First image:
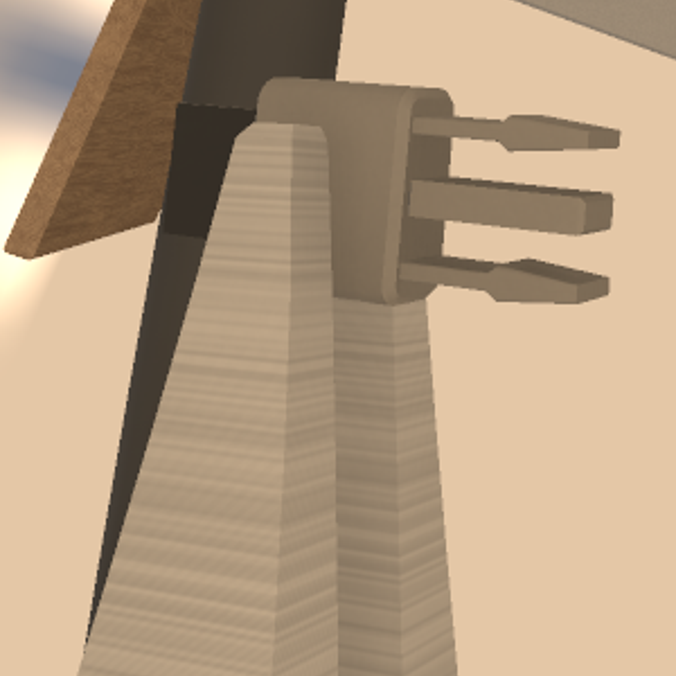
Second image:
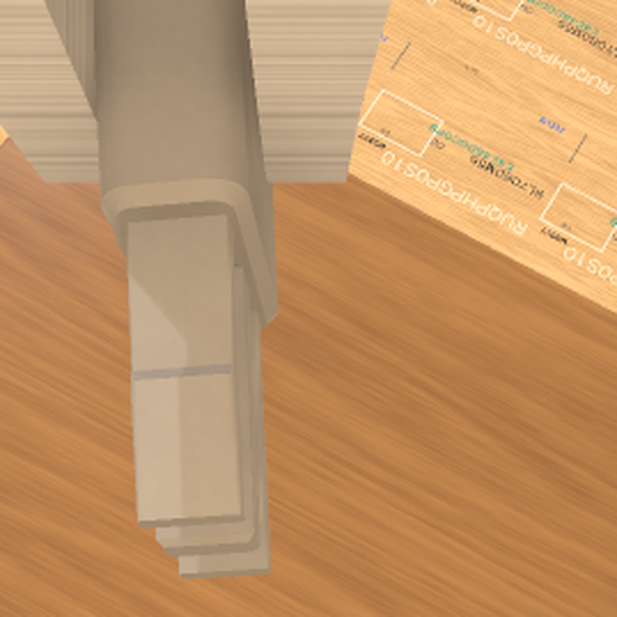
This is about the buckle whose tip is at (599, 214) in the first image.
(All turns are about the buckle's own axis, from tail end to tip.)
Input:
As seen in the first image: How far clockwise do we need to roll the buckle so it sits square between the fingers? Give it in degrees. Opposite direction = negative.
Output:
5

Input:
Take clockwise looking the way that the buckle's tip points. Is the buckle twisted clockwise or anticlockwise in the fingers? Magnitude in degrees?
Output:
clockwise, 5°

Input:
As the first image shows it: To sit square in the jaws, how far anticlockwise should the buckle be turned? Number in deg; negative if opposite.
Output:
-5

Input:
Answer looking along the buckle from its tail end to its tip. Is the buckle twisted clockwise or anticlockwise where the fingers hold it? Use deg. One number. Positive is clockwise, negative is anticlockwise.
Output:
5
